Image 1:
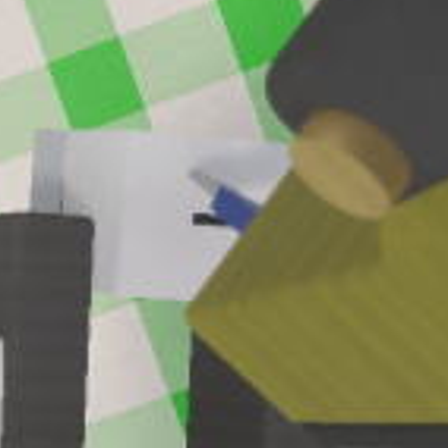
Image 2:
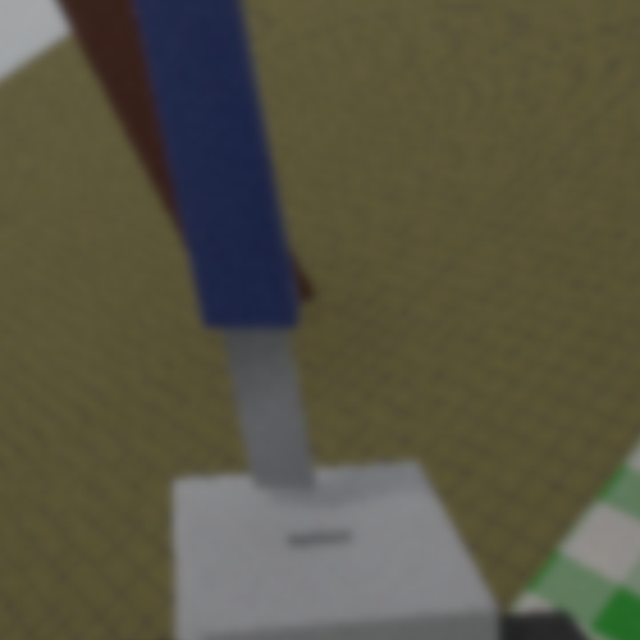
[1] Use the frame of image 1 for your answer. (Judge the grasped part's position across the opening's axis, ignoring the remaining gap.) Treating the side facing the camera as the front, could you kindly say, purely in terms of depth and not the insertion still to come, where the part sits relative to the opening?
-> In front of it
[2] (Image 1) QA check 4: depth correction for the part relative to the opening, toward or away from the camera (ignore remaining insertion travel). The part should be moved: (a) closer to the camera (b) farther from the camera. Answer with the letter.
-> b
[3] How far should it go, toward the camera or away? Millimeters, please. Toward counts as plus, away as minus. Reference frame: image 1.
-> -1.6 mm
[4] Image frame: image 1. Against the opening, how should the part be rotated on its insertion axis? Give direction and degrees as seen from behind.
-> Anticlockwise 20°
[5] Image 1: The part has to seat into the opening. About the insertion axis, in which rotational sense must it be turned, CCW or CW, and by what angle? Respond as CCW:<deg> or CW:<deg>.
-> CCW:20
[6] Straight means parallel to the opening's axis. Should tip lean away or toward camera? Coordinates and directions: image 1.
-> toward
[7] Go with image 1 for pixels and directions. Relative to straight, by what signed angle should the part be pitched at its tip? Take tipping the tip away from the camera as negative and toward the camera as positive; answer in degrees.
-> +11°
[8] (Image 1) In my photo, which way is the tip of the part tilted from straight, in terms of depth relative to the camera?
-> Away from the camera
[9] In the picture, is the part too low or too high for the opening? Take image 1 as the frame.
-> It's too high in the picture.
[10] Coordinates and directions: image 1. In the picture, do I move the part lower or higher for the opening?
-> Move it lower in the picture.
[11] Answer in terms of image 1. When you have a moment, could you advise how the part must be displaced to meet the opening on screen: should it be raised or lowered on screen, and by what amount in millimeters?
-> Lowered, 3.4 mm
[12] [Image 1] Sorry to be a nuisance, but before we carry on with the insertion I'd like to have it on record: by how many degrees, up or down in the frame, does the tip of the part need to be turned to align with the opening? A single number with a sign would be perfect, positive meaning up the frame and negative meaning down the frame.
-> -10°
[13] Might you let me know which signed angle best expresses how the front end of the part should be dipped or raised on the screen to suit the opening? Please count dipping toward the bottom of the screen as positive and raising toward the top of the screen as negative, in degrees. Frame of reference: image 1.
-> +10°
